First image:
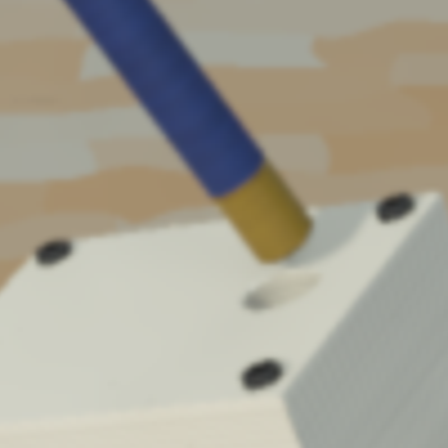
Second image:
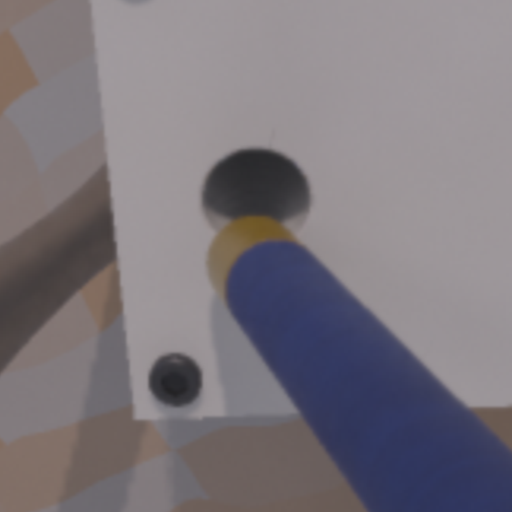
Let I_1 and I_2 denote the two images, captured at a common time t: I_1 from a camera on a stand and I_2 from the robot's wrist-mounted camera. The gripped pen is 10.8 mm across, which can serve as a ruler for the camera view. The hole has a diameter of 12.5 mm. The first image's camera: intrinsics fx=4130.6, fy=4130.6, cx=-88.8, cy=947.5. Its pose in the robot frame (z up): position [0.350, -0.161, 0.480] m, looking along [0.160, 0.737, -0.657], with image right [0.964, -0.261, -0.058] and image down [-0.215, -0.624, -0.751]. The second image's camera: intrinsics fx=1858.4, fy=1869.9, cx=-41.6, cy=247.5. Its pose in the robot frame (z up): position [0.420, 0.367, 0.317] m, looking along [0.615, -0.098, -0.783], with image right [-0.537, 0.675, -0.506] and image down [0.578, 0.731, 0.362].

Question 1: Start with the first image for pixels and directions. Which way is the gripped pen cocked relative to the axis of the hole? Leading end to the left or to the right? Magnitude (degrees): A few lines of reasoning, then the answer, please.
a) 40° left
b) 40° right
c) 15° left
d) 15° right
Leading end at [288, 245]
30 mm back along its center line: [180, 98]
If it were straight, that would be at [226, 72]
The difference has a component of 52.3 px to the left
At about 6.58 px/mm, that's 52.3 / 6.58 = 7.9 mm
Its rear end leans asin(7.9 / 30) = 15° that way, so its leading end points to the right
Final answer: d
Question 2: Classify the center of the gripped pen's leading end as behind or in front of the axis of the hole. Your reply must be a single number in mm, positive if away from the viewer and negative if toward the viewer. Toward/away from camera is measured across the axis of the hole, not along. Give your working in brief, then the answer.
The first image: leading end at [288, 245], hole at [279, 289]
The second image: leading end at [251, 260], hole at [256, 201]
Let g be the gap along the axis, d the offset away from the first image's camera, and s the offset to the right in the first image
s ≈ 3.6 mm
In the first image it looks 5.9 mm out along the axis: 0.92 g + 0.38 d = 5.9
In the second image it looks 0.2 mm across the axis (right is positive): 0.67 d - 0.74 s = 0.2
Solving: g = 4.6 mm, d = 4.3 mm
Final answer: 4.3
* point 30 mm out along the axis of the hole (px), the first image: [217, 117]
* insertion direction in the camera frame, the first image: [0.36, 0.80, 0.48]
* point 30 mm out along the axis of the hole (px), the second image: [246, 303]
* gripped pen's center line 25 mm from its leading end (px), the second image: [295, 312]
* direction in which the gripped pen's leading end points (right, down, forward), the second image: [-0.02, -0.20, 0.98]
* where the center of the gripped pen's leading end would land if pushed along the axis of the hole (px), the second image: [253, 245]
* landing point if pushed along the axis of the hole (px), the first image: [298, 271]
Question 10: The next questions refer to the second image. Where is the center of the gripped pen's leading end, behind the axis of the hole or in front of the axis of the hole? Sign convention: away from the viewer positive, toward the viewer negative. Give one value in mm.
5.5
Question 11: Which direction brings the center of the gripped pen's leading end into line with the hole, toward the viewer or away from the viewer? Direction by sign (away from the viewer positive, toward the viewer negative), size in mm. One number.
-5.5
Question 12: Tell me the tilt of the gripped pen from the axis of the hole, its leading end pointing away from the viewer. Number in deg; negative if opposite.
11
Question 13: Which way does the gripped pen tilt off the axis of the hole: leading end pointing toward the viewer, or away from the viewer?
away
